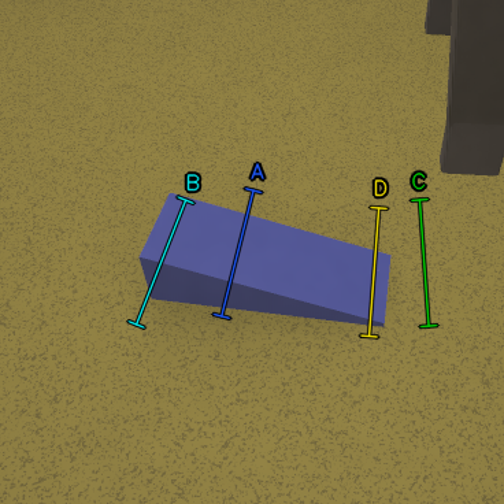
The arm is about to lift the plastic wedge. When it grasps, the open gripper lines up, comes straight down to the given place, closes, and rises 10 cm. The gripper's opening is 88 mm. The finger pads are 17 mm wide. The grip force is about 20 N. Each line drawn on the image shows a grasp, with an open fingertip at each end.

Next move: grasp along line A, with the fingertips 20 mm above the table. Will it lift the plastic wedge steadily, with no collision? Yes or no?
Yes
